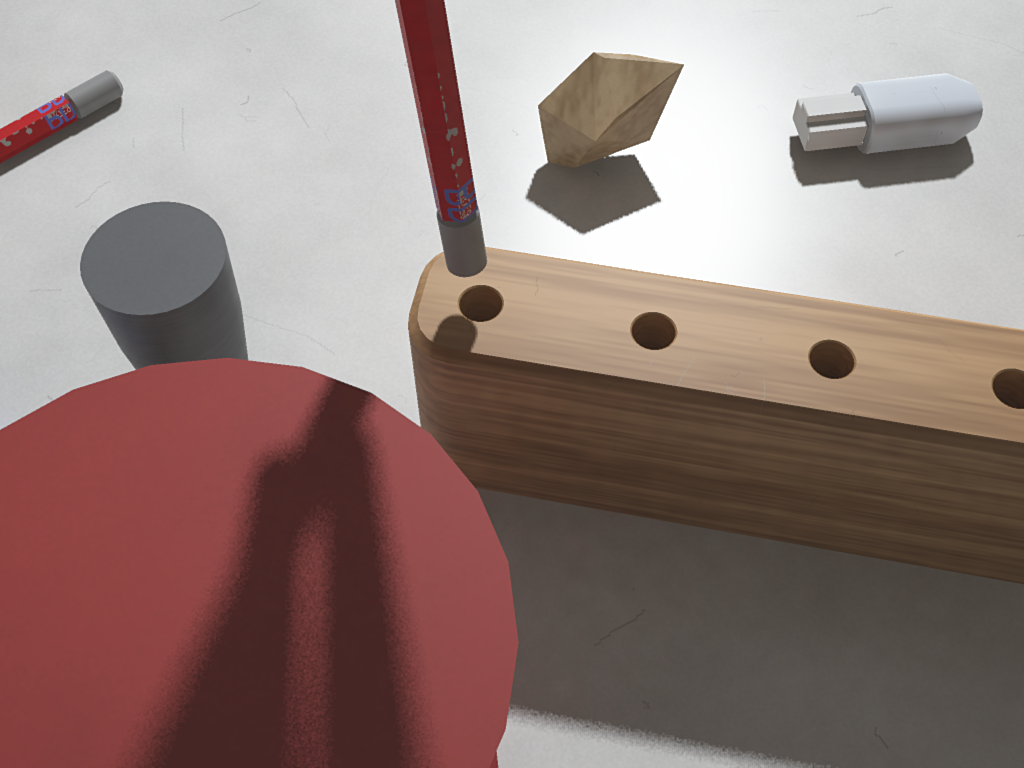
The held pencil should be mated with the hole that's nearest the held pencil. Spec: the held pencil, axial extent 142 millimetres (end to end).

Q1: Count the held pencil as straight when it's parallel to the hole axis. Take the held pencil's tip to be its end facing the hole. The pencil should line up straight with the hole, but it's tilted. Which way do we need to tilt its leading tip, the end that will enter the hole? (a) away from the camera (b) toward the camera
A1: a
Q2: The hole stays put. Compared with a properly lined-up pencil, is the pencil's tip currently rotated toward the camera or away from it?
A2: The tip is rotated 5° toward the camera.
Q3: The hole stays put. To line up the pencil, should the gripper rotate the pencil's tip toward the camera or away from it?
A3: Rotate the tip 5° away from the camera.
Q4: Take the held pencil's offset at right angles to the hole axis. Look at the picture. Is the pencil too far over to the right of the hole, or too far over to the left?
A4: left
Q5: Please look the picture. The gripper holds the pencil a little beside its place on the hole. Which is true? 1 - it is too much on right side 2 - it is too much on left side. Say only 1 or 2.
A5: 2
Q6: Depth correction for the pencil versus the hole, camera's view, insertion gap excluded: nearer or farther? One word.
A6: nearer
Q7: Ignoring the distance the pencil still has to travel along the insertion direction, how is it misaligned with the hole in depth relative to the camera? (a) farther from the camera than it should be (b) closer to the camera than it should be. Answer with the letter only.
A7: a
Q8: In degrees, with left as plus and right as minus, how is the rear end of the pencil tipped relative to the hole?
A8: +5°
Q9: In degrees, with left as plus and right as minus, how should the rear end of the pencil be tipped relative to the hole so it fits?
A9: -5°
